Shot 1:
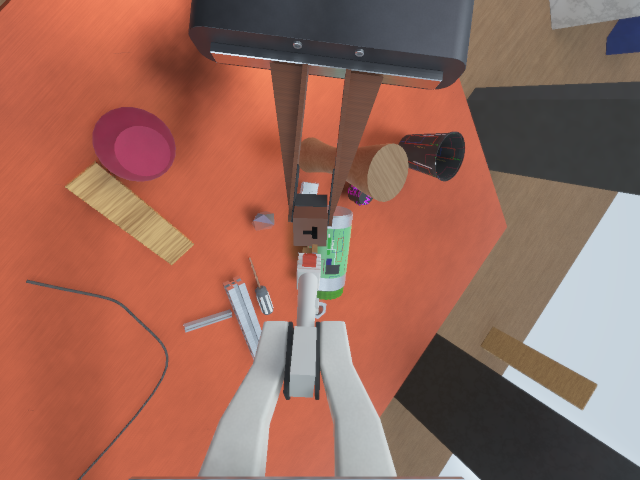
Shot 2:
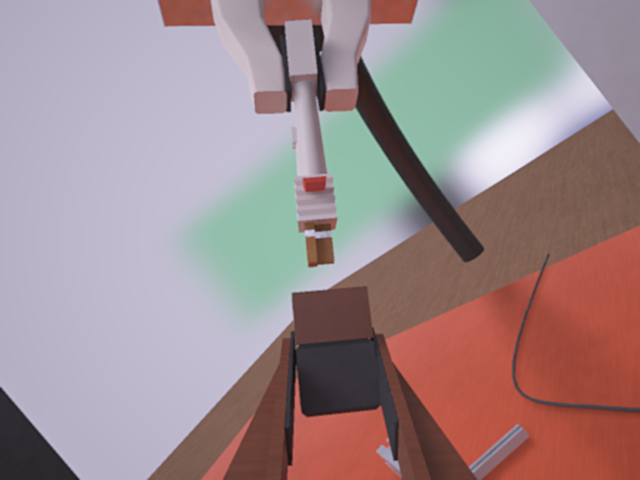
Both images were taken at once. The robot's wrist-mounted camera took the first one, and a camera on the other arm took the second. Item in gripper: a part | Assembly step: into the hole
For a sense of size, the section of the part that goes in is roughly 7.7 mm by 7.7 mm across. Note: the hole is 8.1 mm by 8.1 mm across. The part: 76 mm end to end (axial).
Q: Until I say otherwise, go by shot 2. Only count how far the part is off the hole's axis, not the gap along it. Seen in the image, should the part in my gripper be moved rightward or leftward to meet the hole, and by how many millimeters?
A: Rightward, 0.7 mm
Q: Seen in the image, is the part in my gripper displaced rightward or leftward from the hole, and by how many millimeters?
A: Leftward, 0.7 mm
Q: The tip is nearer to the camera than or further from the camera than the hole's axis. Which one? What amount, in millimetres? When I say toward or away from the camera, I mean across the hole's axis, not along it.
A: 4.6 mm further
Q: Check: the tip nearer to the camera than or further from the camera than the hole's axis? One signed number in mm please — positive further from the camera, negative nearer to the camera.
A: 4.6
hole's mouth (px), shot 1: (310, 232)
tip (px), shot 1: (309, 249)
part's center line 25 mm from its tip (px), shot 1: (308, 281)
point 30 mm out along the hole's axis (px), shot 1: (307, 268)
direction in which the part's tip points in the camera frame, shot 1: [0.00, -0.59, 0.81]
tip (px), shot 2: (321, 264)
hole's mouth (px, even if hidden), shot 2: (326, 293)
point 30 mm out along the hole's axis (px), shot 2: (316, 189)
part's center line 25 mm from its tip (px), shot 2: (313, 182)
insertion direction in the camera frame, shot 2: [0.09, 0.96, -0.25]
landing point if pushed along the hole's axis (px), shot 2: (324, 296)
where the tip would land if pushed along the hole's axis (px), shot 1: (310, 239)
